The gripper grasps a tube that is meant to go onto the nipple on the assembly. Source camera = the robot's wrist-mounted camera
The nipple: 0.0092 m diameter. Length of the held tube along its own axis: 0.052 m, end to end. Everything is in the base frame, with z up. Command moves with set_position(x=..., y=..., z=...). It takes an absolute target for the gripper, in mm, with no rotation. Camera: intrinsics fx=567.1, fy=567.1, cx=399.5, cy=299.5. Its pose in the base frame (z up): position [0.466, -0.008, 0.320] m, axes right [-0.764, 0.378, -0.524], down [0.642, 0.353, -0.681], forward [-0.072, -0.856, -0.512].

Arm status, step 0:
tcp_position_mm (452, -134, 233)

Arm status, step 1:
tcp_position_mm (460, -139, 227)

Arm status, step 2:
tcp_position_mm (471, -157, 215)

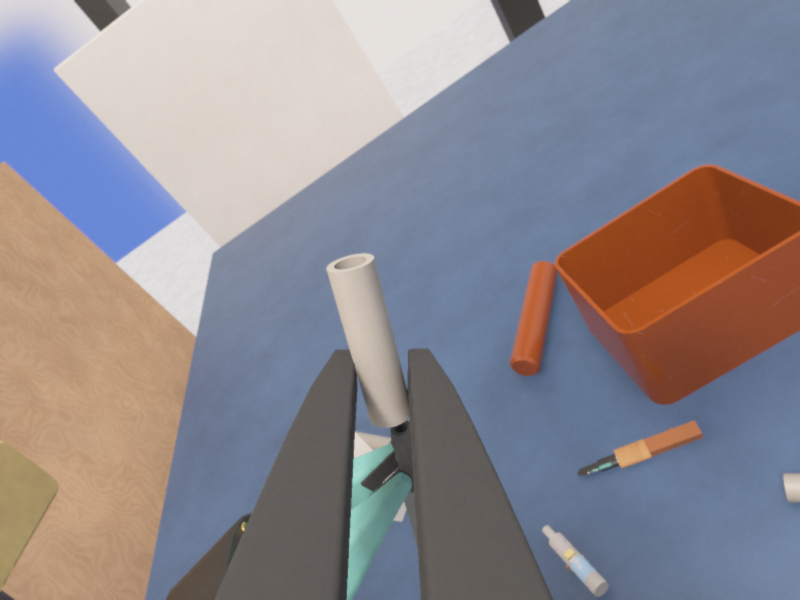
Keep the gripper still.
set_position(x=471, y=-157, z=215)

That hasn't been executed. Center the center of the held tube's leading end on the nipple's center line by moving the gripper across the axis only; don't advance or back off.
set_position(x=469, y=-158, z=214)

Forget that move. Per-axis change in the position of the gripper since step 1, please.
(11, -18, -12)
